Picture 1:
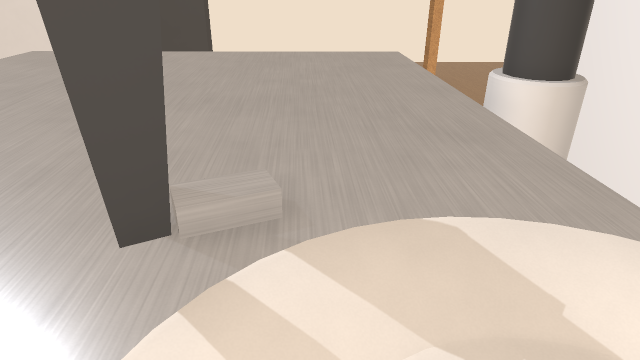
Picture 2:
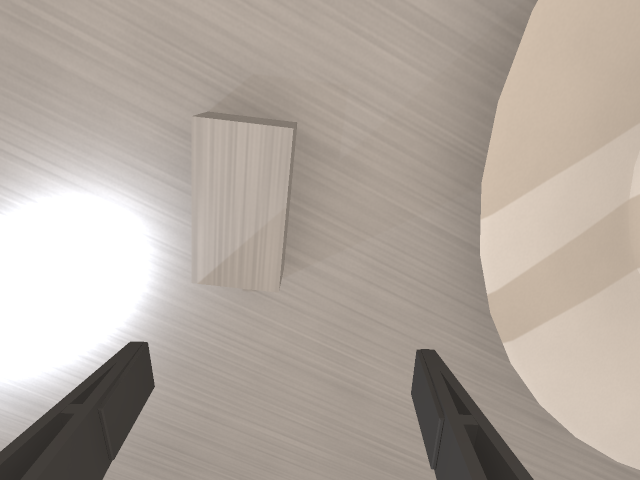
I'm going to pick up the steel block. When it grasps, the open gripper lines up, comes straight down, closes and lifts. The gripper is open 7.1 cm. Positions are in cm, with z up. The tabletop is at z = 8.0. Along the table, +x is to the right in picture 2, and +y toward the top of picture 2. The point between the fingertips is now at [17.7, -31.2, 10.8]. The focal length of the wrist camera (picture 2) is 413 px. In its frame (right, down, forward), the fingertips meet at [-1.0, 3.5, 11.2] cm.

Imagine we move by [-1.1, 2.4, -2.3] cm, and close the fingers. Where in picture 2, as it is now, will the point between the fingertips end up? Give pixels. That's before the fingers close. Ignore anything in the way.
[252, 251]

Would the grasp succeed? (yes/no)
yes

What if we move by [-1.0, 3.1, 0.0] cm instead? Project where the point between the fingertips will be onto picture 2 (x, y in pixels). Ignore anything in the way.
[235, 262]

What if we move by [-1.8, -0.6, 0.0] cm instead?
[217, 384]

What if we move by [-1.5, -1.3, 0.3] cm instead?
[228, 412]

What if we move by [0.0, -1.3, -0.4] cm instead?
[284, 394]
